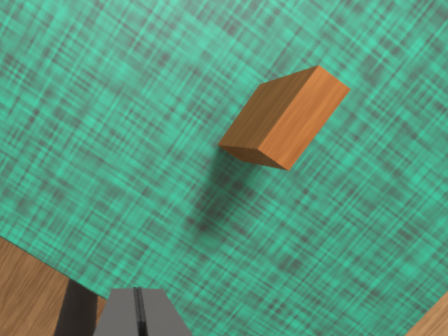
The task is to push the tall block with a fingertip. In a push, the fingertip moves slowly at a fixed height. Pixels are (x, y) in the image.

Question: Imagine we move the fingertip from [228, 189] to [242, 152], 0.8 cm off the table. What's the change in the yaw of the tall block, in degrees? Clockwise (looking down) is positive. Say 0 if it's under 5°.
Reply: 0
